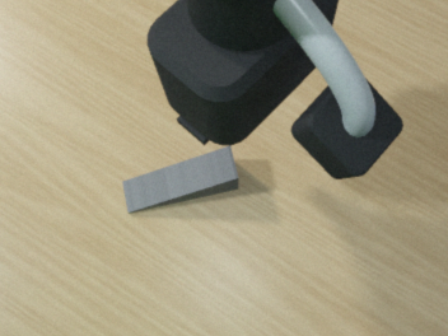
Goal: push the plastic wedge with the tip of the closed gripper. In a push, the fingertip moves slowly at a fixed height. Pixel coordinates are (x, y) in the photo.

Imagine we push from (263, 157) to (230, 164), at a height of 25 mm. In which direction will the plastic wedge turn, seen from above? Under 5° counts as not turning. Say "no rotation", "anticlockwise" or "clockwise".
no rotation
